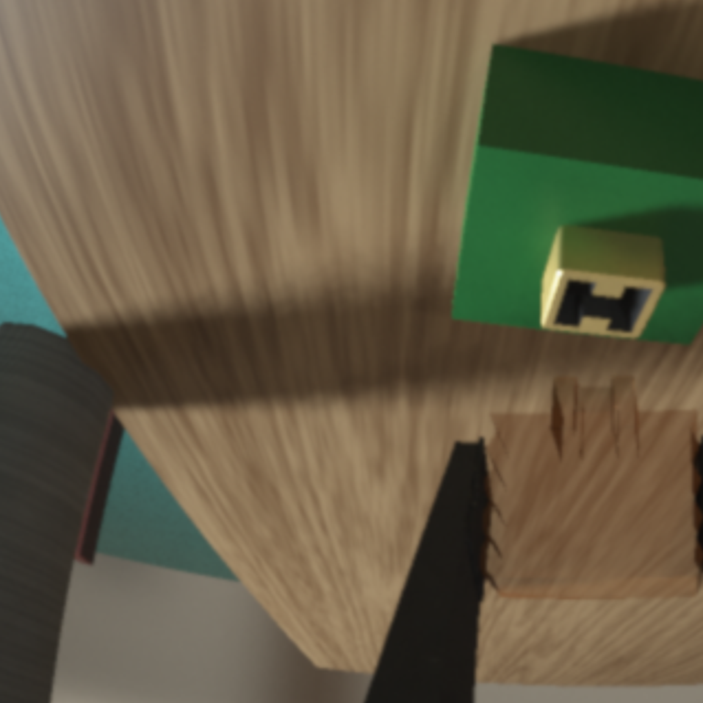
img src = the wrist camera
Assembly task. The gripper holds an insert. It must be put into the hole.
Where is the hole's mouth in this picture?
(601, 307)
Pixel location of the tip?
(597, 394)
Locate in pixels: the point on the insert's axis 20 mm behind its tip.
(595, 493)
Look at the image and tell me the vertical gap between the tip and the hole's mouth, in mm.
15.1 mm
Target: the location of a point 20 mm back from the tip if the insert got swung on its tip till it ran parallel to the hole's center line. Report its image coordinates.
(599, 495)
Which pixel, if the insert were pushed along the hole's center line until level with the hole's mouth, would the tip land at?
(596, 326)
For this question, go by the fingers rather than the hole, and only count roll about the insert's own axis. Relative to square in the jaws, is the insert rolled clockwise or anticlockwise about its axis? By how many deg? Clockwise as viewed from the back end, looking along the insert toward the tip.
anticlockwise, 6°
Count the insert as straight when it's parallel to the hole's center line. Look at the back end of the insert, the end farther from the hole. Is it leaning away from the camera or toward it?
Toward it
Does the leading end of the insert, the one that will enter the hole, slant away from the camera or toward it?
away
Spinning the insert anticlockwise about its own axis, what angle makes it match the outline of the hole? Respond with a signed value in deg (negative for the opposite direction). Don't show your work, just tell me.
-18
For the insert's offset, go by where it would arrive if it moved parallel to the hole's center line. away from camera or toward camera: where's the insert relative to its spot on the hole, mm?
away from camera, 6.9 mm
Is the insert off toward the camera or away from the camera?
away from the camera
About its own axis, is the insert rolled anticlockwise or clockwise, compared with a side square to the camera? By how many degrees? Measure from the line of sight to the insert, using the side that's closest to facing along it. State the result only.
anticlockwise, 6°
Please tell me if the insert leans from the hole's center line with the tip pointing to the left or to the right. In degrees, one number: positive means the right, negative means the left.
+2
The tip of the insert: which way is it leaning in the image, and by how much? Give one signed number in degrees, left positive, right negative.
-2°
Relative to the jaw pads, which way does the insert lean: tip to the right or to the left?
right
